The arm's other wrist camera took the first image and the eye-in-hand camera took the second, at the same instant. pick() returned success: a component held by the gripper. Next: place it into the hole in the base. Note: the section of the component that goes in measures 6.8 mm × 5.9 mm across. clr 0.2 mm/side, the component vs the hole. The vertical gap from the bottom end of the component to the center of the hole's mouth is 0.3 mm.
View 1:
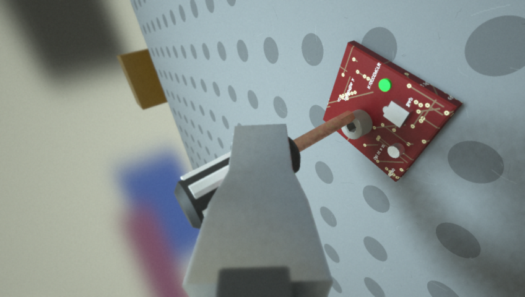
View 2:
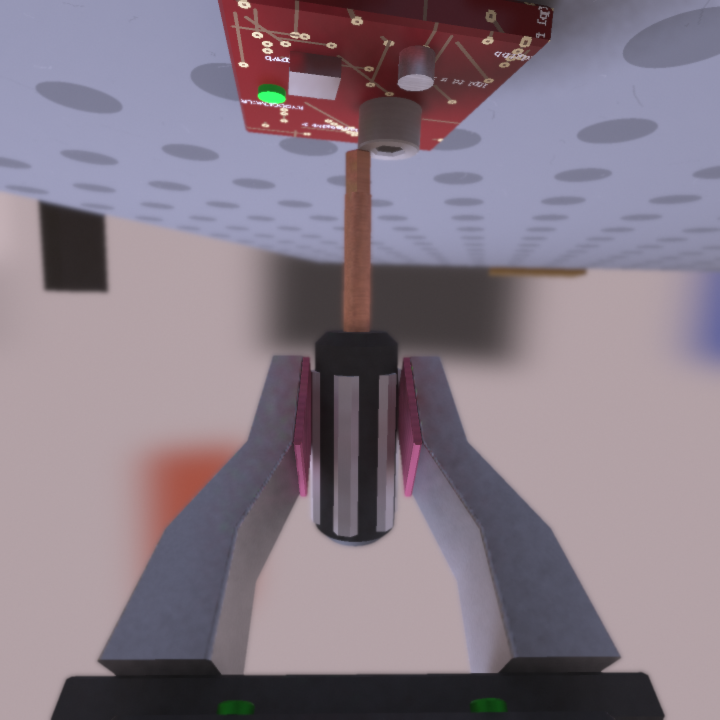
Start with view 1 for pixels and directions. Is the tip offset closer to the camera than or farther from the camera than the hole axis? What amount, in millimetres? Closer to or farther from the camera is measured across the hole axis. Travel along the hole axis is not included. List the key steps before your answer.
View 1: tip at (350, 115), hole at (350, 127)
View 2: tip at (358, 153), hole at (388, 151)
Let g be the gap along the axis, d the offset away from view 1's camera, and s the offset downward in view 1
s ≈ -5.8 mm
In view 1 it looks -3.0 mm out along the axis: 0.73 g + 0.68 d + 0.02 s = -3.0
In view 2 it looks -7.3 mm across the axis (right is positive): 0.73 d + 0.69 s = -7.3
Solving: g = 0.3 mm, d = -4.5 mm
=> 4.5 mm closer

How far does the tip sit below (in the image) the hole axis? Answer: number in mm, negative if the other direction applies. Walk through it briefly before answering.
Tip at (350, 115), hole at (350, 127)
Gap along the axis ≈ 0.3 mm
Pushed straight in, it lands at (350, 115)
Its miss has a component of 10.4 px up in the image
Scale that way ≈ 1.79 px/mm
Offset = 10.4 / 1.79 = 5.8 mm
=> -5.8

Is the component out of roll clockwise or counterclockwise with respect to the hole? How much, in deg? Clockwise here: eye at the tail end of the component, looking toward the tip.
15 deg clockwise

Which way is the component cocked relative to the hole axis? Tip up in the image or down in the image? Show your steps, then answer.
Tip at (350, 115)
50 mm back along its center line: (279, 155)
If it were straight, that would be at (277, 151)
The difference has a component of 4.4 px down in the image
At about 2.12 px/mm, that's 4.4 / 2.12 = 2.1 mm
Its tail end leans asin(2.1 / 50) = 2° that way, so its tip points up in the image
=> Up
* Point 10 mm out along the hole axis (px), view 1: (337, 133)
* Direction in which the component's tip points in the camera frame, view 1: [0.81, -0.43, 0.40]
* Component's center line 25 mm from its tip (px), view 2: (357, 257)
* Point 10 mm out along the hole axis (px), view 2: (385, 194)
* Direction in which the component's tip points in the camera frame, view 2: [0.01, -0.99, -0.13]
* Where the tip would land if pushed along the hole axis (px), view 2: (358, 151)
